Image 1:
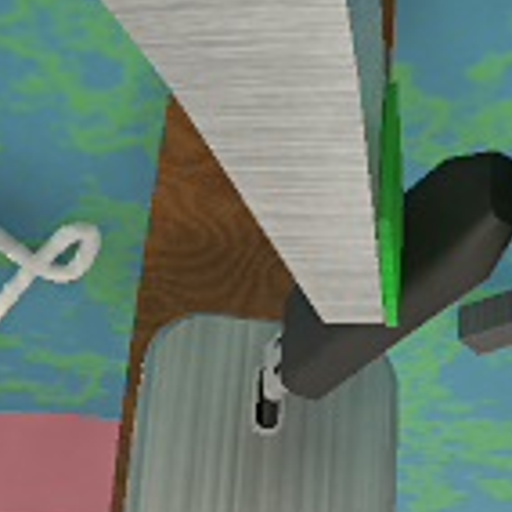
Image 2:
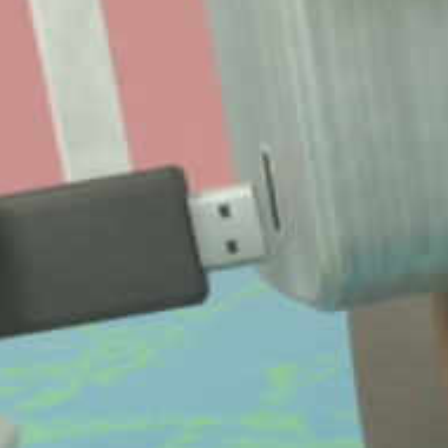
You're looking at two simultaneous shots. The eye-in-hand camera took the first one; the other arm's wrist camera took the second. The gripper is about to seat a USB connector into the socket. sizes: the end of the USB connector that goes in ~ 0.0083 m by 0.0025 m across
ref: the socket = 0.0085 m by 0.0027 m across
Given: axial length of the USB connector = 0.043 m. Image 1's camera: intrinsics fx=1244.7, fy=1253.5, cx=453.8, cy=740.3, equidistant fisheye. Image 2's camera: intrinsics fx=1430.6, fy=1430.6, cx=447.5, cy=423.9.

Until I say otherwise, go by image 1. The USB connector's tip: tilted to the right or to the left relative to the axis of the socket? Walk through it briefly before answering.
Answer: Tip at (272, 371)
30 mm back along its center line: (421, 251)
If it were straight, that would be at (324, 233)
The difference has a component of 98.2 px to the right
At about 9.87 px/mm, that's 98.2 / 9.87 = 9.9 mm
Its rear end leans asin(9.9 / 30) = 19° that way, so its tip points to the left
Answer: left
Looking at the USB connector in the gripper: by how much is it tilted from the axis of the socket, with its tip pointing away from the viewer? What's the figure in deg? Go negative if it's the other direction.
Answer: -7
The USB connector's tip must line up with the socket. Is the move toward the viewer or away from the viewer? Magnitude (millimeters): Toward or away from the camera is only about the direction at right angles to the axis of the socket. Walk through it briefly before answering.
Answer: Image 1: tip at (272, 371), socket at (268, 397)
Image 2: tip at (261, 221), socket at (271, 191)
Let g be the gap along the axis, d the offset away from image 1's camera, and s the offset to the right in image 1
s ≈ -0.7 mm
In image 1 it looks 3.1 mm out along the axis: 0.47 g + 0.88 d = 3.1
In image 2 it looks 1.6 mm out along the axis: 0.97 g + 0.09 d + 0.24 s = 1.6
Solving: g = 1.6 mm, d = 2.7 mm
Answer: toward, 2.7 mm
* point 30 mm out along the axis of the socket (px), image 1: (319, 265)
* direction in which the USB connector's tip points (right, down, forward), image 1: [-0.62, 0.19, 0.76]
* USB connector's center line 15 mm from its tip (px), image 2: (116, 247)
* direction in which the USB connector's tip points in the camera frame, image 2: [0.99, -0.17, -0.01]
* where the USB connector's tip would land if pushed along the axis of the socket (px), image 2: (276, 219)
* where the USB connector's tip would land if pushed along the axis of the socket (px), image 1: (270, 377)
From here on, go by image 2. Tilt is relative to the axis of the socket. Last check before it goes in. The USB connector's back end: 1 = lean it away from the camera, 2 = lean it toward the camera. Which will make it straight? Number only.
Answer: 2
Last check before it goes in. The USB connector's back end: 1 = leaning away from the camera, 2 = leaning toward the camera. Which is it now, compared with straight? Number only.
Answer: 1
